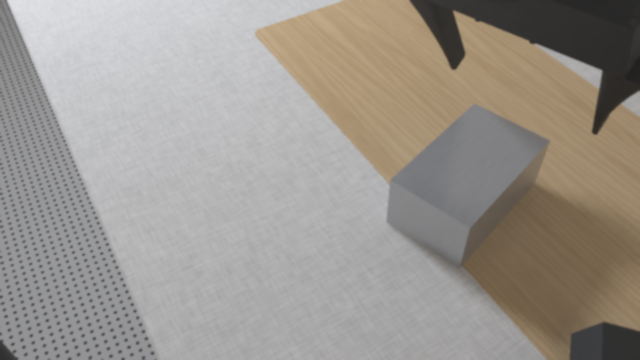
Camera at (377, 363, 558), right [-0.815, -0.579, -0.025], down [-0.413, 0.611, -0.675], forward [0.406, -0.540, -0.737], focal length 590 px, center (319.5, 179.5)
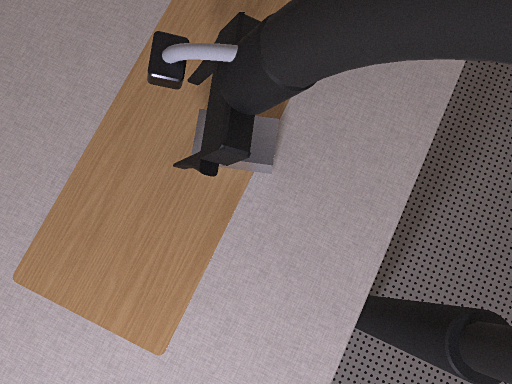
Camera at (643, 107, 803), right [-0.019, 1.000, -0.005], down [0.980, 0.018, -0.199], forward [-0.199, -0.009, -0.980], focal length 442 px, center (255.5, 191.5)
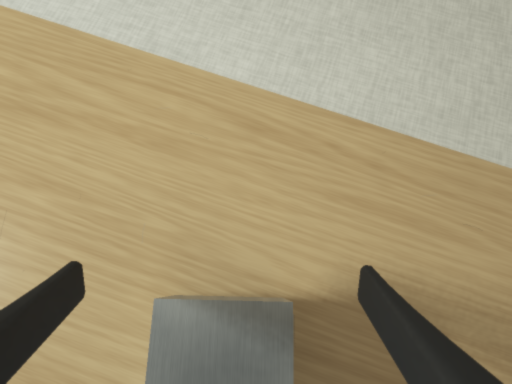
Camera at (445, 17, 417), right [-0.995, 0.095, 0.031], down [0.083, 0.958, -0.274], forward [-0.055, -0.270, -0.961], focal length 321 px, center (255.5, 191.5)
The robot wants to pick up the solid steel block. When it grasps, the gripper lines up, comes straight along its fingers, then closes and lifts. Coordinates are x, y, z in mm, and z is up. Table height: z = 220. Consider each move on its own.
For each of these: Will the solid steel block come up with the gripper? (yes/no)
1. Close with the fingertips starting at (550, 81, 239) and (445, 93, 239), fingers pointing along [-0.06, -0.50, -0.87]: no
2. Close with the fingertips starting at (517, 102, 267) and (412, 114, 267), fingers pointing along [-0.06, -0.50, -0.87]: no
